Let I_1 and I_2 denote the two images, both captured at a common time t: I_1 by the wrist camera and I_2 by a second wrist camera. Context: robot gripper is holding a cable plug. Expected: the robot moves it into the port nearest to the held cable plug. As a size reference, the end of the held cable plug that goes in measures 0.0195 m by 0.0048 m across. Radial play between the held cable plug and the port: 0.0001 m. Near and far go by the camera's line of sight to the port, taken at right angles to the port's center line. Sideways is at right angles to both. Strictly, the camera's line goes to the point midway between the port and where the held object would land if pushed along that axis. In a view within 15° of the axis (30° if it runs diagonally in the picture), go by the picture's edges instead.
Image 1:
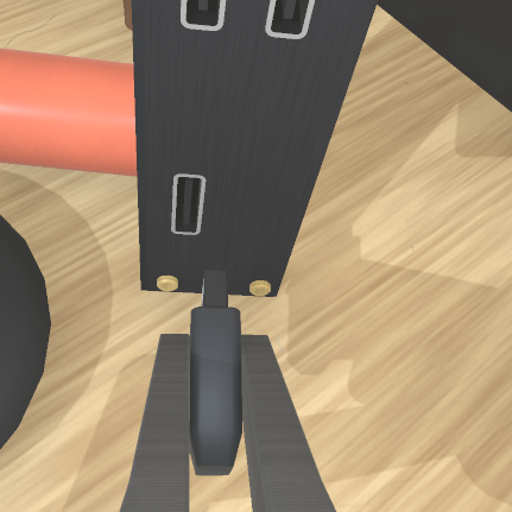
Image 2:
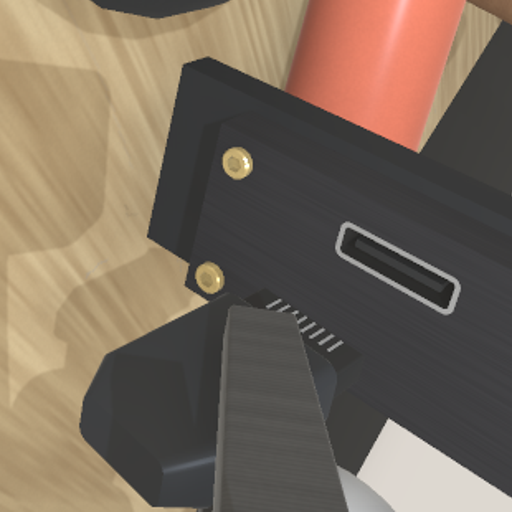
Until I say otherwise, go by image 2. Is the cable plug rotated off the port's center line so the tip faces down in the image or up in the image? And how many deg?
down, 6°
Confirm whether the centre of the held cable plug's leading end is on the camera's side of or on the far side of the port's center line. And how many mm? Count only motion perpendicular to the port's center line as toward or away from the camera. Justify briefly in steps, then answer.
Image 2: tip at (309, 332), port at (395, 266)
Image 1: tip at (213, 287), port at (187, 206)
Let g be the gap along the axis, d the offset away from image 2's camera, and s the offset downward in image 2
s ≈ -1.2 mm
In image 2 it looks 16.5 mm out along the axis: 0.55 g + 0.83 d + 0.01 s = 16.5
In image 1 it looks 17.2 mm out along the axis: 0.79 g + 0.28 d - 0.55 s = 17.2
Solving: g = 18.1 mm, d = 7.9 mm
=> far side, 7.9 mm
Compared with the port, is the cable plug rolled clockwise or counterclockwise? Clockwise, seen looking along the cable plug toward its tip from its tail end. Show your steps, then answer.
Across its tip, its midline runs from (261, 298) to (362, 369)
Matched to the port, that would run from (261, 296) to (361, 371)
So it's rolled about 2° counterclockwise
=> counterclockwise
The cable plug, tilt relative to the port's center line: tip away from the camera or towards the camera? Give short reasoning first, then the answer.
Tip at (309, 332)
30 mm back along its center line: (170, 417)
If it were straight, that would be at (193, 433)
The difference has a component of 11.5 px away from the camera
At about 5.32 px/mm, that's 11.5 / 5.32 = 2.2 mm
Its tail end leans asin(2.2 / 30) = 4° that way, so its tip points towards the camera
=> towards
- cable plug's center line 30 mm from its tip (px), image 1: (213, 425)
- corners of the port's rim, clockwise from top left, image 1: (177, 176), (202, 178), (196, 232), (174, 231)
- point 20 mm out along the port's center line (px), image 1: (184, 282)
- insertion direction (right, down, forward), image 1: [-0.01, -0.87, 0.49]
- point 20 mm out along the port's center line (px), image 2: (339, 316)
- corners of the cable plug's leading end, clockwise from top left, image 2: (264, 285), (365, 355), (358, 382), (258, 311)
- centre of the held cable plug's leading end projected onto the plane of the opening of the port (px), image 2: (362, 286)
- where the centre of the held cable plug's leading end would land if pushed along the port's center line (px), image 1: (214, 219)
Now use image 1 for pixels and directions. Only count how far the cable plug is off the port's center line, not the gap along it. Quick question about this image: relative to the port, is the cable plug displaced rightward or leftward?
It's displaced rightward.
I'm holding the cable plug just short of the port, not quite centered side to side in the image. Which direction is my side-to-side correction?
Leftward.
